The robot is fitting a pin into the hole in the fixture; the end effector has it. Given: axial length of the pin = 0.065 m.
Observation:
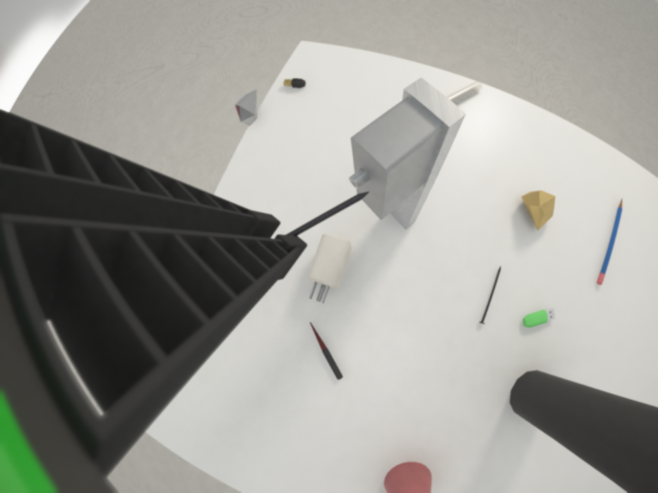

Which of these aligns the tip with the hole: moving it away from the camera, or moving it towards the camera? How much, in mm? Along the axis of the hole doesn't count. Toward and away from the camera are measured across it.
Hard to tell from this view: somewhere between 35.0 mm away and 46.0 mm away. A closer look or another angle would help.
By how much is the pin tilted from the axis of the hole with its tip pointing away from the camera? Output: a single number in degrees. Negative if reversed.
-10.3
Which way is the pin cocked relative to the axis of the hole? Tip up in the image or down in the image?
Down
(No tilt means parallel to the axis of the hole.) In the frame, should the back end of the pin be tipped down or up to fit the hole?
down
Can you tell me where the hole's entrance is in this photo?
[353, 183]
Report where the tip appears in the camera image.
[369, 191]
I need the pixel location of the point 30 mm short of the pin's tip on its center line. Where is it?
[305, 227]
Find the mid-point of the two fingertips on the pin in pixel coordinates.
[276, 246]
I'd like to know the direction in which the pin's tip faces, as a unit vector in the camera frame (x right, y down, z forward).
[0.87, -0.48, -0.12]
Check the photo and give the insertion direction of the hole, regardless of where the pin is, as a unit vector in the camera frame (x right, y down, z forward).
[0.77, -0.64, 0.04]
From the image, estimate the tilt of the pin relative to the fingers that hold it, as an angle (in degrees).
83.0°
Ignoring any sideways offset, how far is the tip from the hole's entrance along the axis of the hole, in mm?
6.2 mm
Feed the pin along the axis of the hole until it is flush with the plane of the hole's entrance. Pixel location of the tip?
[380, 182]
